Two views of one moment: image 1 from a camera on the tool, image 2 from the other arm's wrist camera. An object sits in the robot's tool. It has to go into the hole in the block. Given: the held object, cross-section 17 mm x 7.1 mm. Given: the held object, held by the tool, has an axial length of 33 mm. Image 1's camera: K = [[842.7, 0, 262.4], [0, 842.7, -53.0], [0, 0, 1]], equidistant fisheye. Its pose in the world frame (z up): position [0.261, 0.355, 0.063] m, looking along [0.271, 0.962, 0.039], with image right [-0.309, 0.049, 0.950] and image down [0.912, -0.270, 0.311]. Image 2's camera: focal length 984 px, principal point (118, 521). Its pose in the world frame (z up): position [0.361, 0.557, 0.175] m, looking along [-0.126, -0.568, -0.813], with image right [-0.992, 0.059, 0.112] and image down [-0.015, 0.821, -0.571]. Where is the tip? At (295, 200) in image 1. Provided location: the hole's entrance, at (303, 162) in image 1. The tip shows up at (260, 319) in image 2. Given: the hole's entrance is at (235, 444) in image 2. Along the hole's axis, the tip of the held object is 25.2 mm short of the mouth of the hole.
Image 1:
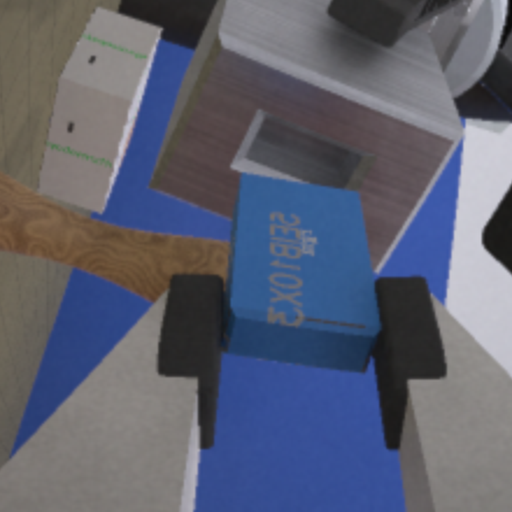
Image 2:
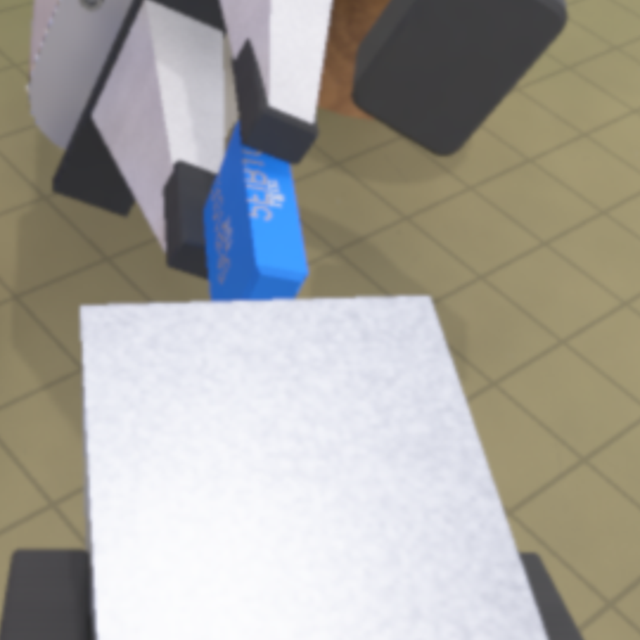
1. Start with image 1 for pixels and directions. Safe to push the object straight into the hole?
No. Tilt the object's rear end 2 degrees further from the camera, pivoting on its tip. Roll it 12 degrees clockwise, as seen from its rear end. Move the object 1.2 mm to the right and 8.3 mm further from the camera. Then push it straight in.
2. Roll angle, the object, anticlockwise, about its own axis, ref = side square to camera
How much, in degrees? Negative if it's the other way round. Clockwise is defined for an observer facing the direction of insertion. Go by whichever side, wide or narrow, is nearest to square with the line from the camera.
-14
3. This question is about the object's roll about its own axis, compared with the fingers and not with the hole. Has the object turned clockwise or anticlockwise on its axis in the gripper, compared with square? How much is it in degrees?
Clockwise, 10 degrees
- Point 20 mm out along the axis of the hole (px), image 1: (303, 226)
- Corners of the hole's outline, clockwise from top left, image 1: (264, 122), (363, 161), (341, 200), (243, 163)
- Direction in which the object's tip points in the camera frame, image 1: [0.02, -0.23, 0.97]
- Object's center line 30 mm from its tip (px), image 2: (242, 180)
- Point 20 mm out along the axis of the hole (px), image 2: (216, 324)
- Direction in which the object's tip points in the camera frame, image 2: [0.01, 0.83, -0.56]
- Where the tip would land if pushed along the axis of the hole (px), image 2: (289, 465)
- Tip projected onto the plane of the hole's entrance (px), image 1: (297, 121)
